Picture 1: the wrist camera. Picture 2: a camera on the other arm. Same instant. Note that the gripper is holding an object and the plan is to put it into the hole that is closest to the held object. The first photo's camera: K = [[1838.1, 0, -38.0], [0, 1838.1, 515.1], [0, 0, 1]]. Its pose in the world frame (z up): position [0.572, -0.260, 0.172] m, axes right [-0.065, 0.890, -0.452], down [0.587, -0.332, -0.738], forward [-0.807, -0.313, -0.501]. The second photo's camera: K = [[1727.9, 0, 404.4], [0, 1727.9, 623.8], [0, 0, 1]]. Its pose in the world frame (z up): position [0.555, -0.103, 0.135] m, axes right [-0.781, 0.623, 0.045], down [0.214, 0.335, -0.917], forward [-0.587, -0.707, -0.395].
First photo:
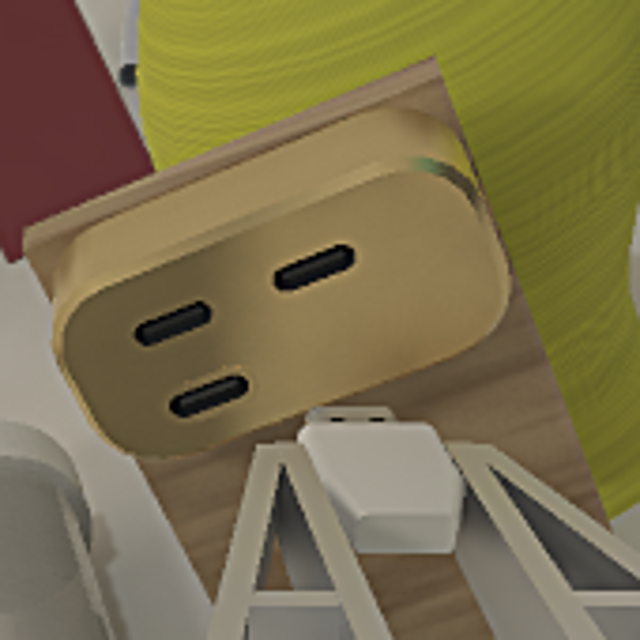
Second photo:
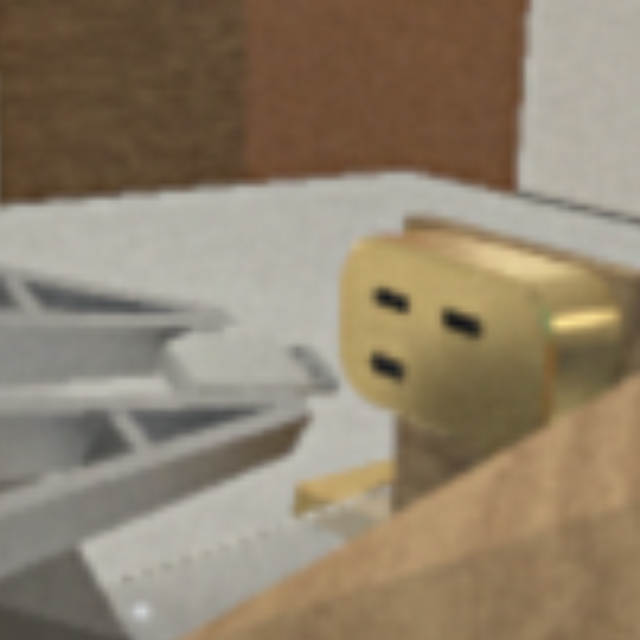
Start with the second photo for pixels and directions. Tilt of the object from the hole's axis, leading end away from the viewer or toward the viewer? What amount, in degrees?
away, 10°
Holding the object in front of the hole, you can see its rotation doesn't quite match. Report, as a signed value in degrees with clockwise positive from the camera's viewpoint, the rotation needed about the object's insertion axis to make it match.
-27 degrees
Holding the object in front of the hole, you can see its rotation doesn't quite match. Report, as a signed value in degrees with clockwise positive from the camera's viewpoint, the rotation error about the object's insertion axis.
+27 degrees
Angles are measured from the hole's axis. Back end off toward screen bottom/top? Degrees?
Toward screen top, 5°
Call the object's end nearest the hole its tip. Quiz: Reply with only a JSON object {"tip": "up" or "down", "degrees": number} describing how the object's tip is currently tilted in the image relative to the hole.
{"tip": "down", "degrees": 5}
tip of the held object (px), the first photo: (349, 418)
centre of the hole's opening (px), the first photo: (314, 268)
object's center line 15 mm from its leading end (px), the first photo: (382, 486)
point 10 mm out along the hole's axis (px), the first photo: (323, 317)
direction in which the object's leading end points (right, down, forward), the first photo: [0.00, -0.44, 0.90]
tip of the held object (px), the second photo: (321, 368)
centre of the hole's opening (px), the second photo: (462, 323)
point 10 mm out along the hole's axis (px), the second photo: (404, 331)
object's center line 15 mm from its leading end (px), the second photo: (234, 372)
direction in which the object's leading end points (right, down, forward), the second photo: [0.68, -0.14, 0.72]
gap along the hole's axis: 24 mm
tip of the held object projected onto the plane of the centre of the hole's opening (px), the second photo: (460, 346)
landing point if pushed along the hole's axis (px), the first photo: (325, 293)
